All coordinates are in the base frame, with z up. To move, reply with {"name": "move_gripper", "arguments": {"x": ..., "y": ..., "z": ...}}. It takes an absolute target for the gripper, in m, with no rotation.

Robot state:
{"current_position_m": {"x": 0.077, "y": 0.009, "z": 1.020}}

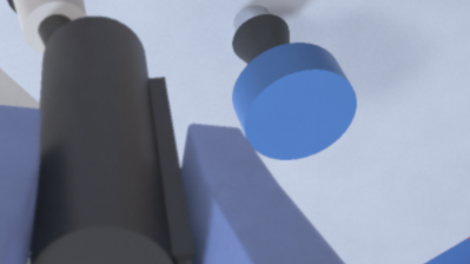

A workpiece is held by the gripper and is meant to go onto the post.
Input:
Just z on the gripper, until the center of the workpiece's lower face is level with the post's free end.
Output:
{"name": "move_gripper", "arguments": {"x": 0.077, "y": 0.009, "z": 1.015}}
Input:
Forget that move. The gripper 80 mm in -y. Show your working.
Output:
Now at {"x": 0.077, "y": 0.009, "z": 1.020}
Move by {"x": 0.000, "y": -0.080, "z": 0.000}
x: 0.077 + 0.000 = 0.077
y: 0.009 - 0.080 = -0.071
z: 1.020 + 0.000 = 1.020
Answer: {"name": "move_gripper", "arguments": {"x": 0.077, "y": -0.071, "z": 1.020}}
